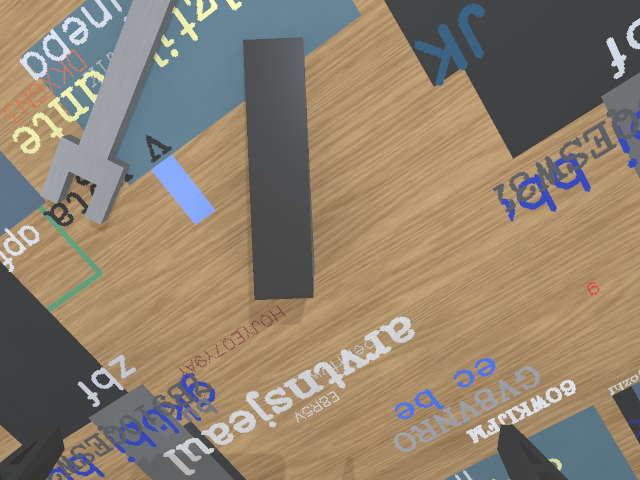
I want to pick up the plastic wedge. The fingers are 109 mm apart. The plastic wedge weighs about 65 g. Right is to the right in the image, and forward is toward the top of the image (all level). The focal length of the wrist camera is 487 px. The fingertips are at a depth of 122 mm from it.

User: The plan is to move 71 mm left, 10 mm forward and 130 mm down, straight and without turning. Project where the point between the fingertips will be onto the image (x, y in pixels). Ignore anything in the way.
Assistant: [155, 230]

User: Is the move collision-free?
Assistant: No
